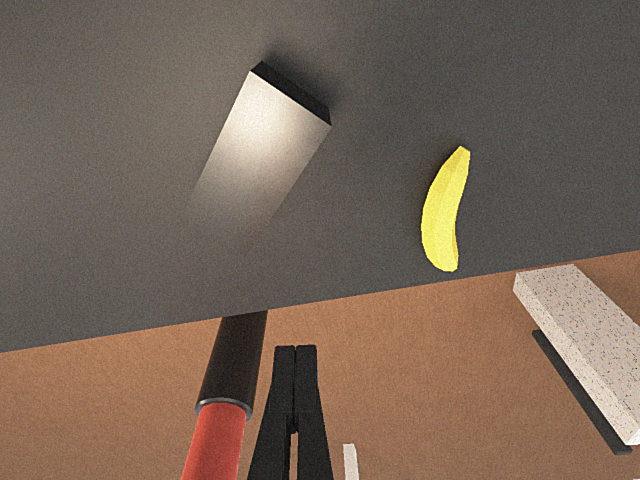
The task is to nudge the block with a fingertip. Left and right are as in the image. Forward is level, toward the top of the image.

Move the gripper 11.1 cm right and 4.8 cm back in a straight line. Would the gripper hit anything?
No.
